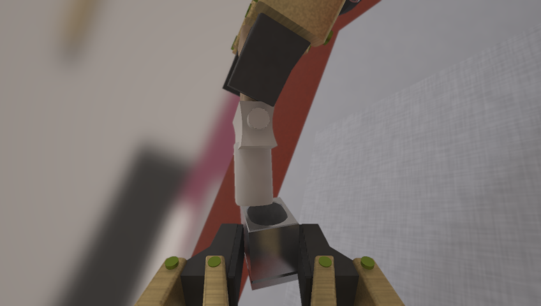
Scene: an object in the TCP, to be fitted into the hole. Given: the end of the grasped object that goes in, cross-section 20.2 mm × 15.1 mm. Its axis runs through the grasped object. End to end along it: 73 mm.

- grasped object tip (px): [253, 203]
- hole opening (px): [266, 211]
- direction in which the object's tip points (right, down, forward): [0.04, 0.99, -0.10]
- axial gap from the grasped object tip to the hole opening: 7 mm
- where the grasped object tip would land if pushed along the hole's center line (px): [254, 217]
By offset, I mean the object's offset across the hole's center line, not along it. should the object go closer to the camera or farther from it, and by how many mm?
farther from the camera, 5 mm
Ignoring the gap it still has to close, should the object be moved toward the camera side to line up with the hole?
No
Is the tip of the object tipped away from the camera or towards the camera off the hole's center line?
towards
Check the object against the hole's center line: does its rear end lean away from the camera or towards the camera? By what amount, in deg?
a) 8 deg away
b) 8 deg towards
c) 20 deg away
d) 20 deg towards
c
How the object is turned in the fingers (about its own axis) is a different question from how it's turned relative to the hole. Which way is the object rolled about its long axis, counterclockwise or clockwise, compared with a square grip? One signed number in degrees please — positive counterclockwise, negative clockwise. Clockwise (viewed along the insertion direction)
-1
